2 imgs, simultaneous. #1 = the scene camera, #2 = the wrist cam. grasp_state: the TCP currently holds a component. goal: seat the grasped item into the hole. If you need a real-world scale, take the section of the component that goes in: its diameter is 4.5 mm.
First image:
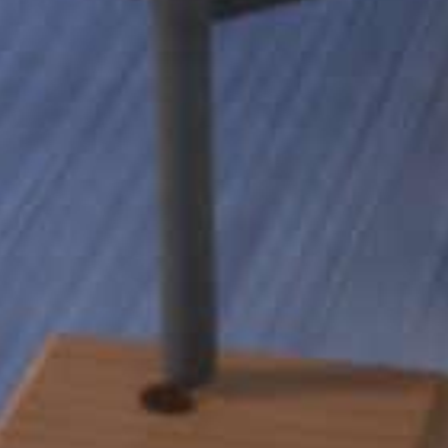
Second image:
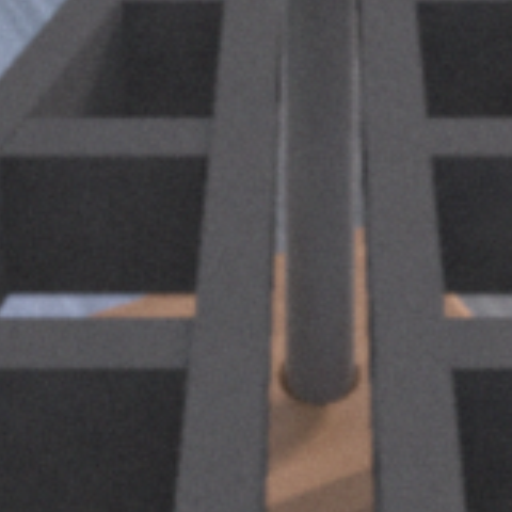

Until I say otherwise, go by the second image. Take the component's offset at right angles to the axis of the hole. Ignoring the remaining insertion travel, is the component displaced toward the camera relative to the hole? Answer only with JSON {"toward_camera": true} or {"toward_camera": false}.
{"toward_camera": true}
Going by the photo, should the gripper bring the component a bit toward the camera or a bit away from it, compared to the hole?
A bit away from the camera, 2.1 mm.
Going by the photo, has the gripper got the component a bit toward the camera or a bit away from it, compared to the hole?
A bit toward the camera, 2.1 mm.
